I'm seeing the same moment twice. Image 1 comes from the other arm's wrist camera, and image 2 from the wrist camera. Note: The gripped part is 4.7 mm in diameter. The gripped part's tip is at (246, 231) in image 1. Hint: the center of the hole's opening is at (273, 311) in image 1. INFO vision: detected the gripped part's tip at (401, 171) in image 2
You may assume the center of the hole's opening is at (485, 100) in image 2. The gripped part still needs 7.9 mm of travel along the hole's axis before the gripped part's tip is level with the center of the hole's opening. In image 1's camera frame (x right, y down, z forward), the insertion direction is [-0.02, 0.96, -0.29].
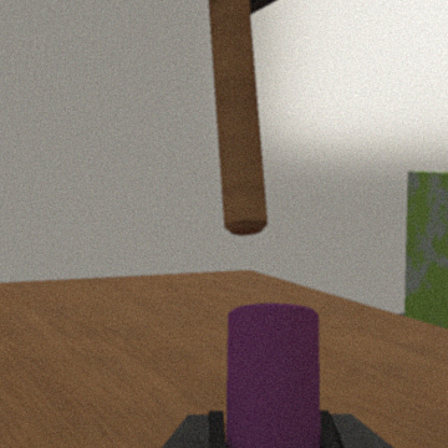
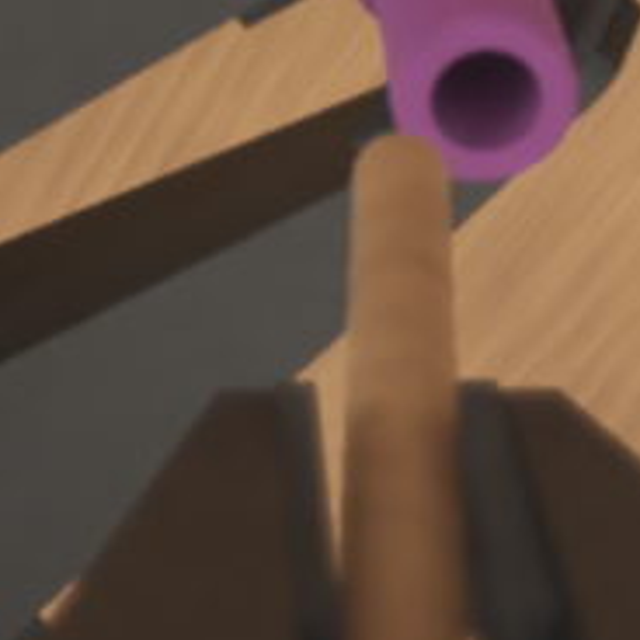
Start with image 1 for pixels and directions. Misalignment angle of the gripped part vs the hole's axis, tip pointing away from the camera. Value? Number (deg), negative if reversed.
2
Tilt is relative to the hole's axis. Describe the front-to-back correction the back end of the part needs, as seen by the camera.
Leaning away from the camera
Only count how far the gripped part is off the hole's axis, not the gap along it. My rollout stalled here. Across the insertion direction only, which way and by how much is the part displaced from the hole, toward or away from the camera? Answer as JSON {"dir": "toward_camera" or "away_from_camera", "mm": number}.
{"dir": "toward_camera", "mm": 4.2}
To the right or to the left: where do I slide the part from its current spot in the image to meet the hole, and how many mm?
To the right, 2.9 mm
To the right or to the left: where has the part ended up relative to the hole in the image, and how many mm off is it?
To the left, 2.9 mm
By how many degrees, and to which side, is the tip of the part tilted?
5° to the right
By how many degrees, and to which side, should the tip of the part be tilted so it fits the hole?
5° to the left
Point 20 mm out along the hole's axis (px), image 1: (273, 140)
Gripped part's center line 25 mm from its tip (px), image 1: (230, 20)
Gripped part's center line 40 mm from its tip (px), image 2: (402, 619)
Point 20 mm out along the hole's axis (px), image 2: (531, 283)
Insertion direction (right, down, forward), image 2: [-0.03, -0.35, 0.94]
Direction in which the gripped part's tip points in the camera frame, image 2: [0.04, -0.31, 0.95]
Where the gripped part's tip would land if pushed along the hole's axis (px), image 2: (390, 105)
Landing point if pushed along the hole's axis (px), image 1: (245, 303)
